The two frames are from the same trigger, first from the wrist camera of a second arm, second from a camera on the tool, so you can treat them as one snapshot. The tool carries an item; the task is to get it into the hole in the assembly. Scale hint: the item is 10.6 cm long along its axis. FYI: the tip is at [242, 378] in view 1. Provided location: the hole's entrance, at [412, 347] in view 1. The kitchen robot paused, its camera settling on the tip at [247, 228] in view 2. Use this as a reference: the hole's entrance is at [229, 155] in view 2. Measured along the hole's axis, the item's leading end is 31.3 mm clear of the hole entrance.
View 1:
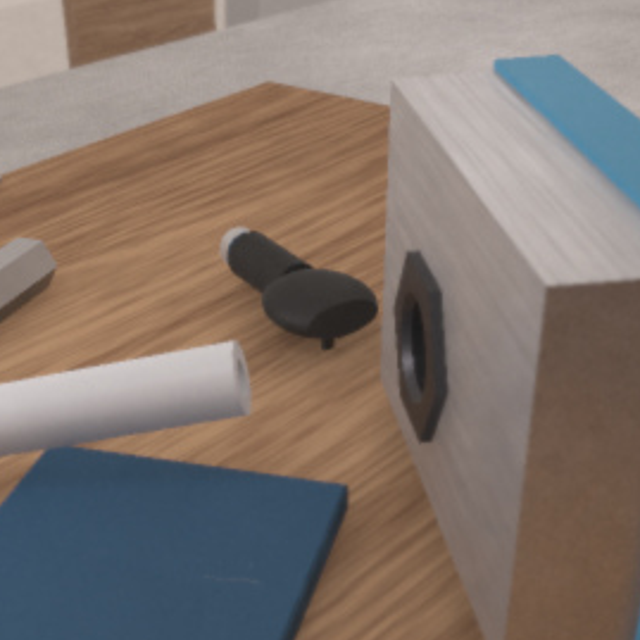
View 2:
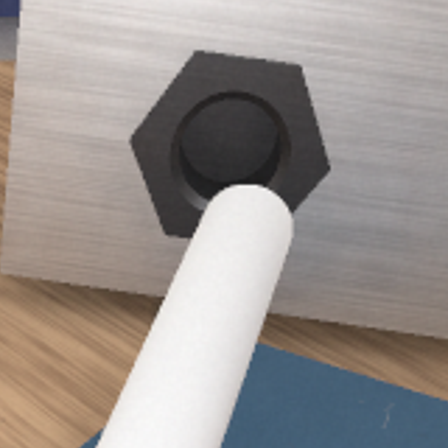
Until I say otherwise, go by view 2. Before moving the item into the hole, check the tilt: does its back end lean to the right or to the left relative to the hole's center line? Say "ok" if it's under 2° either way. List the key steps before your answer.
Tip at [247, 228]
50 mm back along its center line: [166, 430]
If it were straight, that would be at [258, 368]
The difference has a component of 85.4 px to the left
At about 8.68 px/mm, that's 85.4 / 8.68 = 9.8 mm
Its back end leans asin(9.8 / 50) = 11° that way, so its tip points to the right
=> left

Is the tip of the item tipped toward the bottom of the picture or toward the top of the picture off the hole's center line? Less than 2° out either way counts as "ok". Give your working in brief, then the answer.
Tip at [247, 228]
50 mm back along its center line: [166, 430]
If it were straight, that would be at [258, 368]
The difference has a component of 73.6 px toward the bottom of the picture
At about 7.89 px/mm, that's 73.6 / 7.89 = 9.3 mm
Its back end leans asin(9.3 / 50) = 11° that way, so its tip points toward the top of the picture
=> up

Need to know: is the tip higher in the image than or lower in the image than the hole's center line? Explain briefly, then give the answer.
Tip at [247, 228], hole at [229, 155]
Gap along the axis ≈ 31.3 mm
Pushed straight in, it lands at [242, 170]
Its miss has a component of 14.3 px toward the bottom of the picture
Scale that way ≈ 6.1 px/mm
Offset = 14.3 / 6.1 = 2.3 mm
=> lower
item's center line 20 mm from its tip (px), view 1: [136, 396]
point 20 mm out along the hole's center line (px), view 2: [231, 189]
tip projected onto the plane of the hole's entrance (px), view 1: [415, 364]
